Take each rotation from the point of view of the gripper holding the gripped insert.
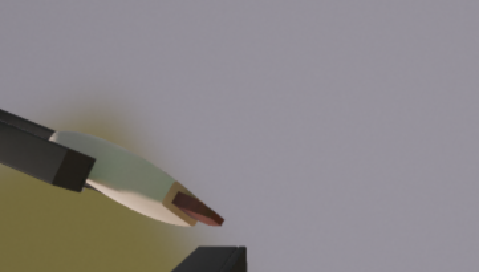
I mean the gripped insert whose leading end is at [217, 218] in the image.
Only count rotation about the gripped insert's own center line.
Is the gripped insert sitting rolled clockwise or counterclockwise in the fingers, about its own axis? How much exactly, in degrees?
11° counterclockwise
